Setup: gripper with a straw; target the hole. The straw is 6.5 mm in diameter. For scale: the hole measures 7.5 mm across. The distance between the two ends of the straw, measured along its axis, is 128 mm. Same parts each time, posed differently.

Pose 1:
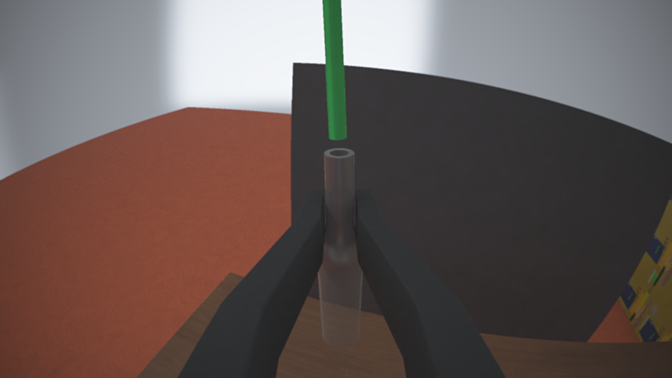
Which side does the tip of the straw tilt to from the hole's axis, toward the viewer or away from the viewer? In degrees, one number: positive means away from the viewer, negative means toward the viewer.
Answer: 1

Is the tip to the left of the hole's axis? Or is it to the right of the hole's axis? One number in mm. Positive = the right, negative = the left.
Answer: -0.4

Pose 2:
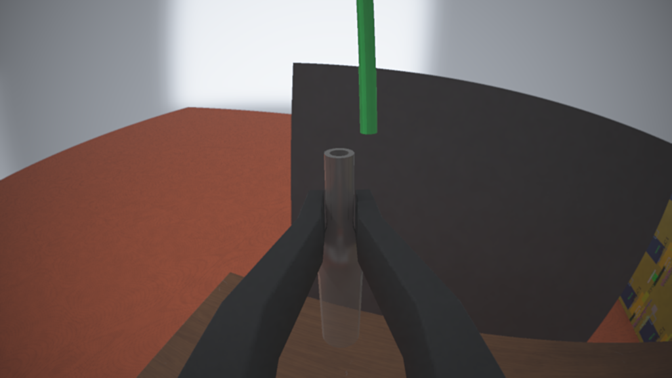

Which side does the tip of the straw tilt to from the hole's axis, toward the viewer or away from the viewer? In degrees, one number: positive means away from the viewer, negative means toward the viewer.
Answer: -2

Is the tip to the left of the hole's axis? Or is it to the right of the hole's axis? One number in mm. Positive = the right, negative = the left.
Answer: 11.4

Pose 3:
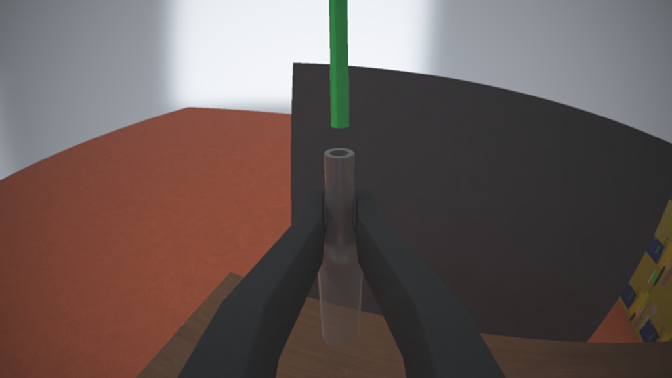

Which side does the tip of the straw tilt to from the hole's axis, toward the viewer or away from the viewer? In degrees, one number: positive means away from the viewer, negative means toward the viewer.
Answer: 0

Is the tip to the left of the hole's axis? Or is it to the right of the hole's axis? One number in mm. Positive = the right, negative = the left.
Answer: 0.4

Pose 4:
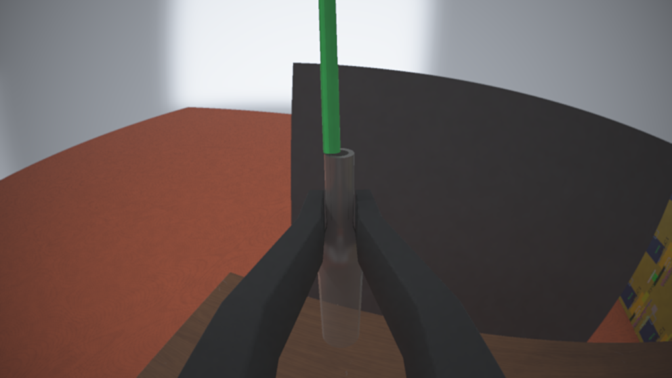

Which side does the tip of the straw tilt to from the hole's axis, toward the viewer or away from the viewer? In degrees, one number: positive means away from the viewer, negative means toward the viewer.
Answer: -6

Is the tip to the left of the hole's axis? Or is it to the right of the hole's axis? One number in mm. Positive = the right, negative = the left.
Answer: -2.8

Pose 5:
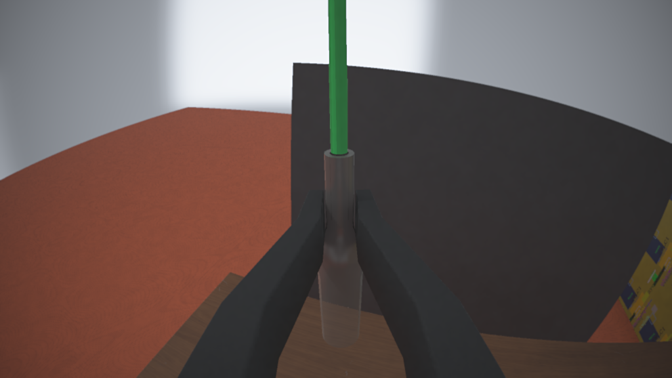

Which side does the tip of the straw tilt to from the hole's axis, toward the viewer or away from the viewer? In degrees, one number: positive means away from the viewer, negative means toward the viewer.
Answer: 0

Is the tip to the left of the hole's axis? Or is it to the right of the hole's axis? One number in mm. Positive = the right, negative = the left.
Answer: 0.0

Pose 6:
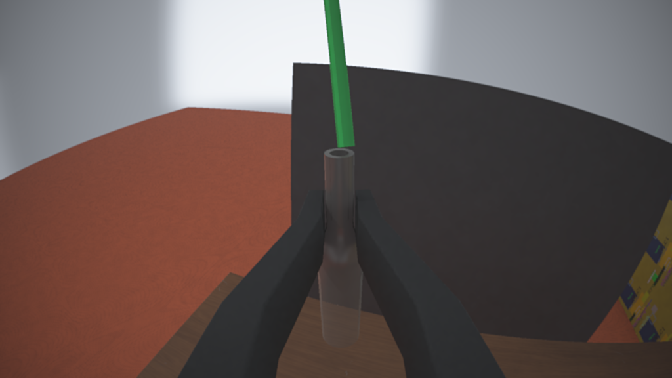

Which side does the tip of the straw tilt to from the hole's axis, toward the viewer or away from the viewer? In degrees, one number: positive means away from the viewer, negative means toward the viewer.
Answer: -18

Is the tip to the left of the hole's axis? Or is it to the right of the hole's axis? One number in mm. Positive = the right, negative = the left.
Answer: 2.8

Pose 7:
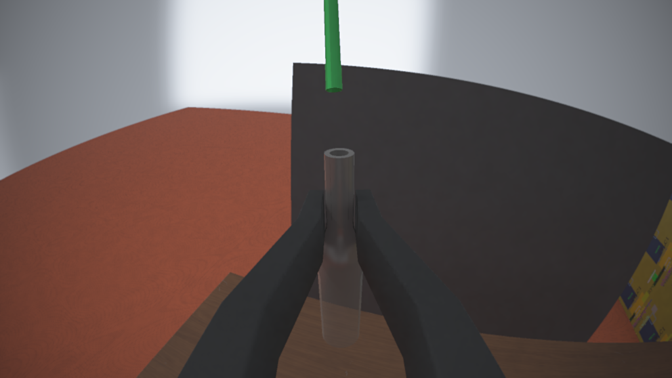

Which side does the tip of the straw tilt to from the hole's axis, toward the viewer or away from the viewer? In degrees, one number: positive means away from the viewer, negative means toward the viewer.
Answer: -24

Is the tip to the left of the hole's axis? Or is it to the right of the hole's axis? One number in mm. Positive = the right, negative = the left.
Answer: -1.6

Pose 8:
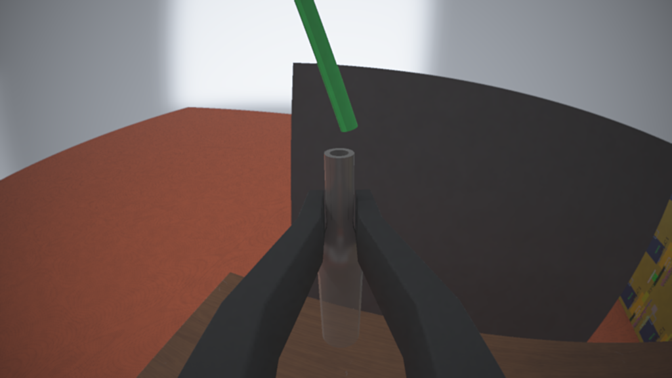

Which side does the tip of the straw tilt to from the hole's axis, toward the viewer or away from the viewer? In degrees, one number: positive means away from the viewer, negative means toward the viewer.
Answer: 3

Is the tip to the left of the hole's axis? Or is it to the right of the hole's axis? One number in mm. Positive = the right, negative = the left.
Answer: 3.9
